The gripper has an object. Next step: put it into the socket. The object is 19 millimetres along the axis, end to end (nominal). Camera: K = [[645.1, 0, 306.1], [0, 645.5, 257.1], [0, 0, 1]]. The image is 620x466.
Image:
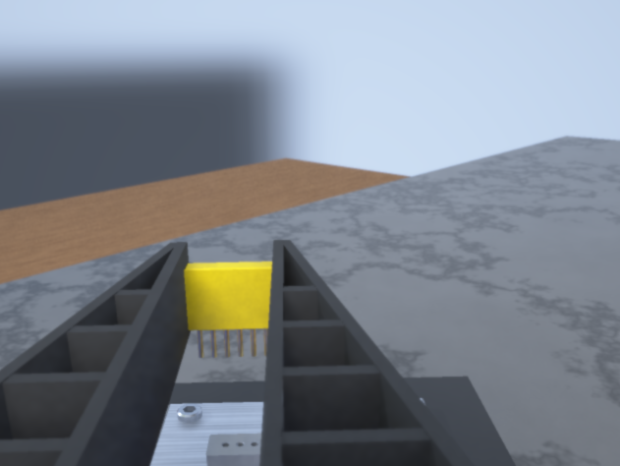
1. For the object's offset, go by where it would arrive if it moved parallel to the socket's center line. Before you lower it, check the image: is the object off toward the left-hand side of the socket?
Yes

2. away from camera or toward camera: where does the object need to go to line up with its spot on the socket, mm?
toward camera, 14.2 mm

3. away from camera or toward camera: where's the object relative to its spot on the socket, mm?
away from camera, 14.2 mm
